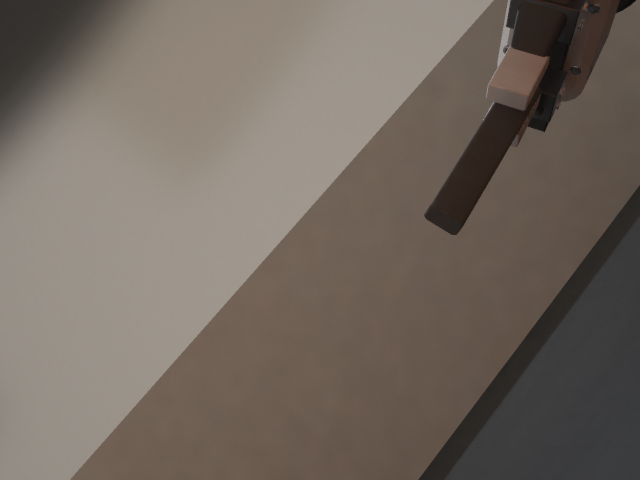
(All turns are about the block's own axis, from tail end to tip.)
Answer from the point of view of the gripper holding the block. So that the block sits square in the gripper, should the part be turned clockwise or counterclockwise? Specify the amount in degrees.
clockwise, 15.7°
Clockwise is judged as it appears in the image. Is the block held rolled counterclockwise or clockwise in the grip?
clockwise
